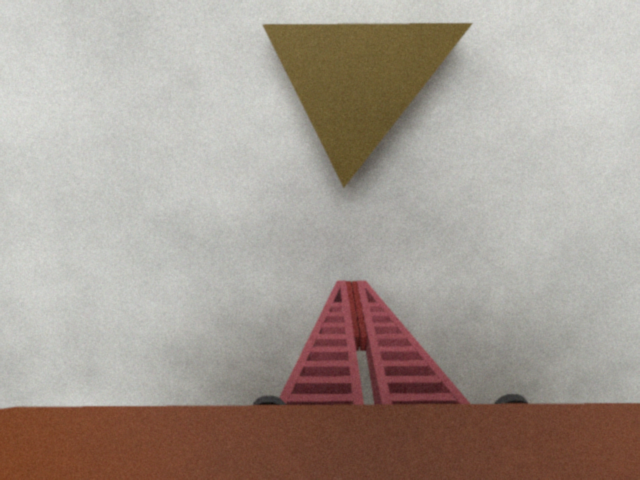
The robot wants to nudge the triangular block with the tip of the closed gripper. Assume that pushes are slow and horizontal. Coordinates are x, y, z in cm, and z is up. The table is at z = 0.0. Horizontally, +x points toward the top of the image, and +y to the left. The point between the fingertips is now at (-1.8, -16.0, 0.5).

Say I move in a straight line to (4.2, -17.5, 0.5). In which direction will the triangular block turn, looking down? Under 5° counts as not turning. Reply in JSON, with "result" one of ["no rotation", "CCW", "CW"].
{"result": "CCW"}

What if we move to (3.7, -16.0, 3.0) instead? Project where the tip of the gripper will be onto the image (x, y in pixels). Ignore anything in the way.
(368, 105)

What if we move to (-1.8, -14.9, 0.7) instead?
(316, 290)

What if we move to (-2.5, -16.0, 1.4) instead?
(352, 322)
